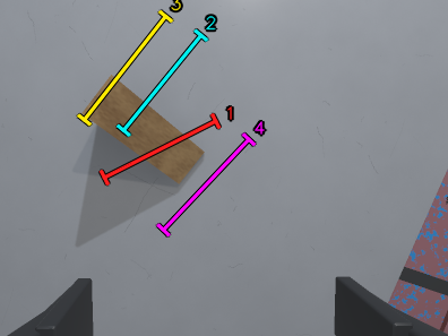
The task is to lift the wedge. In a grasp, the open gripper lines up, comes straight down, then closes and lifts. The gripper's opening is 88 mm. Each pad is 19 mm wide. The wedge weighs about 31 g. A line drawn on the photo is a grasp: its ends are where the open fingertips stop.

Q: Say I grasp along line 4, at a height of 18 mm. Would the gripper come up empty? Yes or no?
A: Yes
